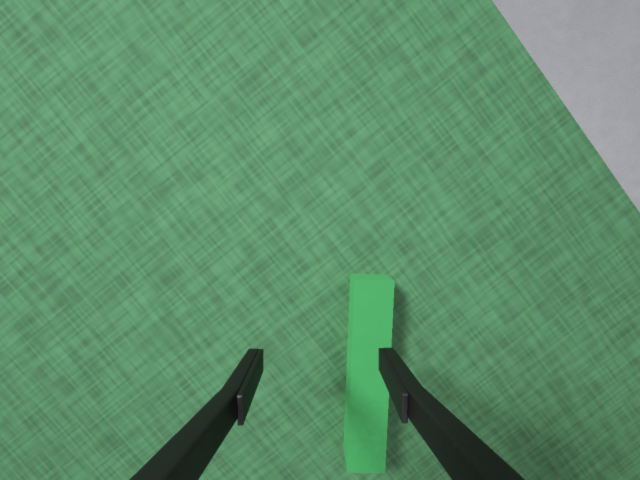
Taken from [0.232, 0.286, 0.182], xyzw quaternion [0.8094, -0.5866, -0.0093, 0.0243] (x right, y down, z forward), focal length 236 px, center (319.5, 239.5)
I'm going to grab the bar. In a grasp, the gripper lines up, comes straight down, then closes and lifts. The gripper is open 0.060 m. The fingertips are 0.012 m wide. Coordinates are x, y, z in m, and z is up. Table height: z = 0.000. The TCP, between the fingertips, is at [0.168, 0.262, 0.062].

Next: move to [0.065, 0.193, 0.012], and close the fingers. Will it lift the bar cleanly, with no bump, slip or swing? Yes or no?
No

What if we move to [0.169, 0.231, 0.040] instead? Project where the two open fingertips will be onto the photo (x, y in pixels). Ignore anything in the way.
[320, 352] and [416, 352]

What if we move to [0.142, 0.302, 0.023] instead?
[209, 345] and [296, 344]
